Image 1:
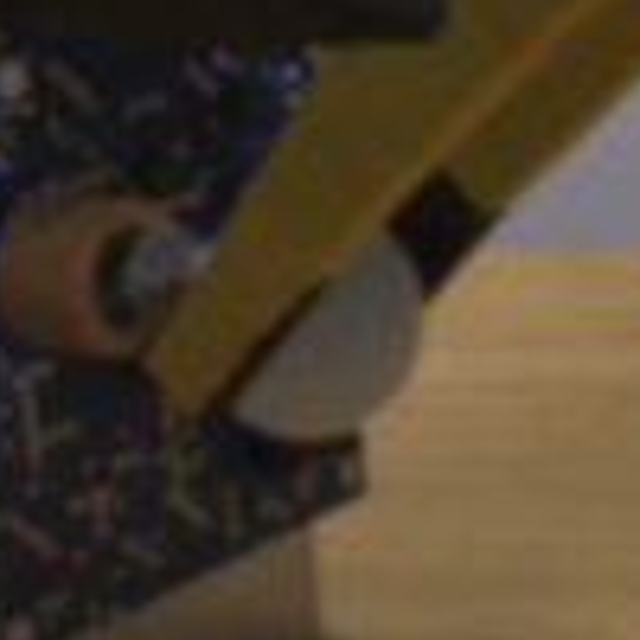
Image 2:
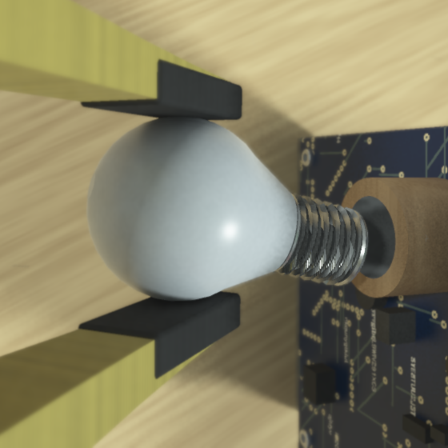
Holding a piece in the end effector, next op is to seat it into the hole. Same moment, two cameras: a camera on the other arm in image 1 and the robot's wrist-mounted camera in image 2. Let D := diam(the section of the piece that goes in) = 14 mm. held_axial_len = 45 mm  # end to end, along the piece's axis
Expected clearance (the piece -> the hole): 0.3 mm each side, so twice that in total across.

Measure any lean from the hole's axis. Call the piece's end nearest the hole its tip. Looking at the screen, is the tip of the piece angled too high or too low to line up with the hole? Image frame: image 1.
Too high
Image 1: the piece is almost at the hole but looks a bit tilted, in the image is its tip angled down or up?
its tip is angled up.
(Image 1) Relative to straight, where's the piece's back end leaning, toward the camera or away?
It's leaning toward the camera.
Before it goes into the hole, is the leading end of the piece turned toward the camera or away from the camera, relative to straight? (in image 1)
away
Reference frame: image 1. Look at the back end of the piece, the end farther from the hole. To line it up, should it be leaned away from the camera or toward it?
Away
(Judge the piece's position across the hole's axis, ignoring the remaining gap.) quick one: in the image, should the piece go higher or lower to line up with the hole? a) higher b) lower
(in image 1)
b
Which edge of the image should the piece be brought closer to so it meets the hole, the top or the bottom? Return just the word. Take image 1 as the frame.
bottom
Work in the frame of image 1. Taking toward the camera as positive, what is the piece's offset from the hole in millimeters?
-1.6 mm
